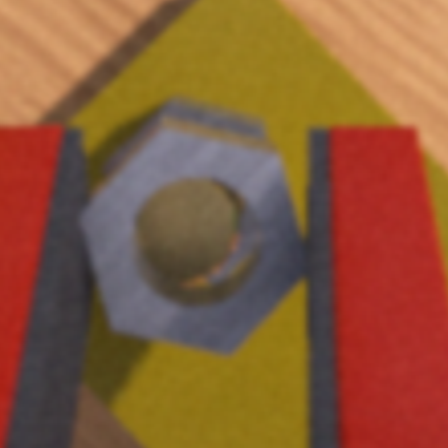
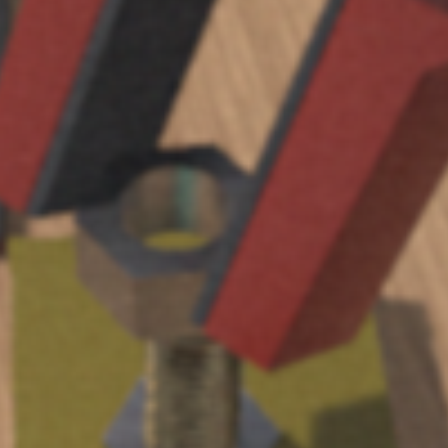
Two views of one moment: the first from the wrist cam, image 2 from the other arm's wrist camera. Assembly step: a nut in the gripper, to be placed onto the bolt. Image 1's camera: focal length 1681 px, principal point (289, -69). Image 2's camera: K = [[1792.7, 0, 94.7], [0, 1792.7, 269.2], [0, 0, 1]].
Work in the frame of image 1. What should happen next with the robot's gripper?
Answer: Tilt the nut's tail end 3° left, pivoting on its leading end. Shift the nut 2.0 mm left and 1.5 mm toward the bottom of the picture. Then push it straight on.

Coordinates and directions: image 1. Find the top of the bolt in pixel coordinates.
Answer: (180, 229)

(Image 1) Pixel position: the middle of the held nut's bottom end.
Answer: (196, 223)

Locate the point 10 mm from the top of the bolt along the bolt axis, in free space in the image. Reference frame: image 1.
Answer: (173, 247)

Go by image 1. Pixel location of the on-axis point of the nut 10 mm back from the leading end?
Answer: (196, 241)

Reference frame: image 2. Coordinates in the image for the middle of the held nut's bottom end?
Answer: (176, 272)

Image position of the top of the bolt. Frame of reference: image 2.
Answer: (197, 304)

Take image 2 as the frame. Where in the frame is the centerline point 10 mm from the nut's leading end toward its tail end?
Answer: (175, 209)

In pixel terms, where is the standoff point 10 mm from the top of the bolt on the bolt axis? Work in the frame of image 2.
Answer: (200, 246)

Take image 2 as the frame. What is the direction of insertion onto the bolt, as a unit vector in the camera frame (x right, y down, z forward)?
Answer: [0.01, 0.65, 0.76]

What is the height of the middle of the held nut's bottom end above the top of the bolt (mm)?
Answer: 5.5 mm

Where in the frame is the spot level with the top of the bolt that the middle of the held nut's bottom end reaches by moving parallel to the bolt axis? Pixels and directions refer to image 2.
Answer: (175, 304)

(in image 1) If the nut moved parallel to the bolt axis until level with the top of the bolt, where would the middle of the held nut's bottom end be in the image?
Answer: (199, 214)
